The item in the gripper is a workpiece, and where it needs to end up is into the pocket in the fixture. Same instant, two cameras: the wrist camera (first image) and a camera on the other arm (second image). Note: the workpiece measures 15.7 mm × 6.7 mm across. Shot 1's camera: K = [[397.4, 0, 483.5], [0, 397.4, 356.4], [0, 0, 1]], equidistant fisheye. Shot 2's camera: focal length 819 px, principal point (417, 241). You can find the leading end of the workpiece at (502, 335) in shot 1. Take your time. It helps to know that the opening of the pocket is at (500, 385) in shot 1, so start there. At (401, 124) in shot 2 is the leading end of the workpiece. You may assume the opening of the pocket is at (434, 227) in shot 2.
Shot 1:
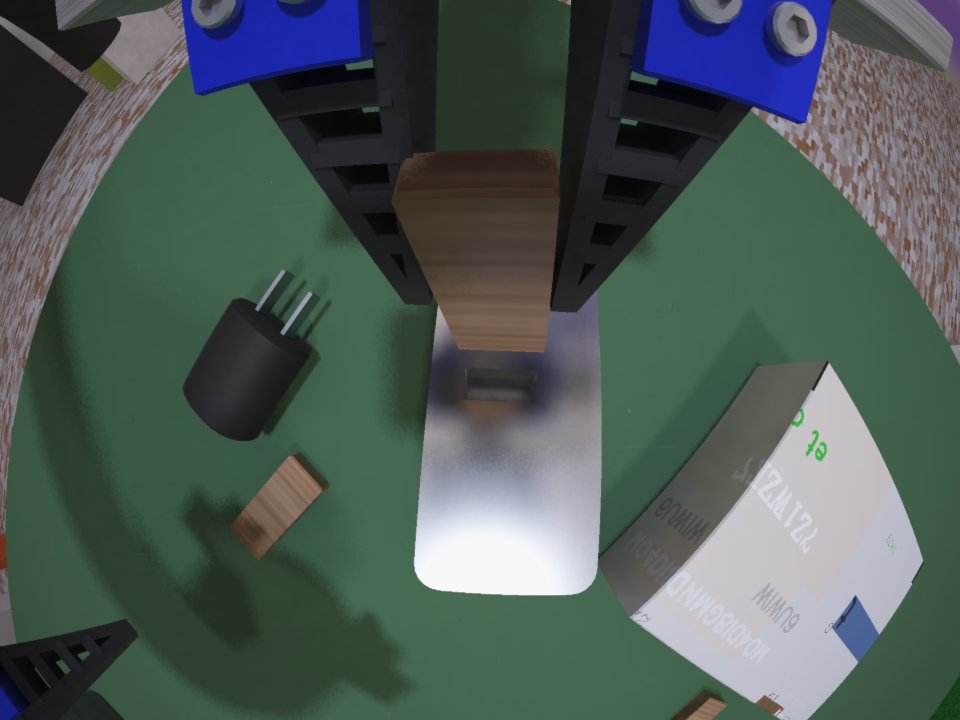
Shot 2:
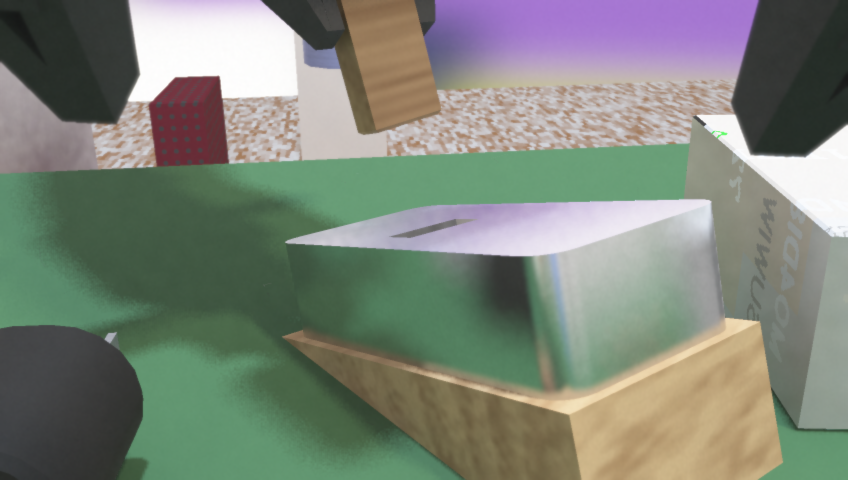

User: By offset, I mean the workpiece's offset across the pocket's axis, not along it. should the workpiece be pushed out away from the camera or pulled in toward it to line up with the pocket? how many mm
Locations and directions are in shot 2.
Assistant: pulled in toward the camera, 2.8 mm
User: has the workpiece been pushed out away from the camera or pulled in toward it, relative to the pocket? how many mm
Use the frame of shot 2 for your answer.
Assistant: pushed out away from the camera, 2.8 mm
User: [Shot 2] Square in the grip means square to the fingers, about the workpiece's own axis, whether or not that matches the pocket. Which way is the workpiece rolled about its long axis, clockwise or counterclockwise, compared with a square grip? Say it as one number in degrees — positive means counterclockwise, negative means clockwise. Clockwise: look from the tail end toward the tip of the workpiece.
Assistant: -1
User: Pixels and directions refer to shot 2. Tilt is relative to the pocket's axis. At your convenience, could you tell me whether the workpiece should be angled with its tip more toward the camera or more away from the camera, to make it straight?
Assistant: Toward
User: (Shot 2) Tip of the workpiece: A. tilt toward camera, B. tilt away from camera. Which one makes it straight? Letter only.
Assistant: A
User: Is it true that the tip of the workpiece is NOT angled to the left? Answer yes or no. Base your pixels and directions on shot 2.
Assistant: yes
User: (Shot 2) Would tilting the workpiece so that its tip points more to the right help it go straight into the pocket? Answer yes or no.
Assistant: no
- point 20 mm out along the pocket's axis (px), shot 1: (505, 356)
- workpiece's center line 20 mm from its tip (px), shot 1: (494, 281)
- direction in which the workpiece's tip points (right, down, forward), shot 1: [0.10, 0.33, 0.94]
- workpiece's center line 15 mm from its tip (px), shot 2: (380, 47)
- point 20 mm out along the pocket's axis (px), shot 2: (416, 125)
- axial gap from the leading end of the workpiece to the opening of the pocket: 20.7 mm
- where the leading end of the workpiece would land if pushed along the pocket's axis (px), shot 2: (419, 228)
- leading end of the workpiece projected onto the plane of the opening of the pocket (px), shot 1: (498, 368)
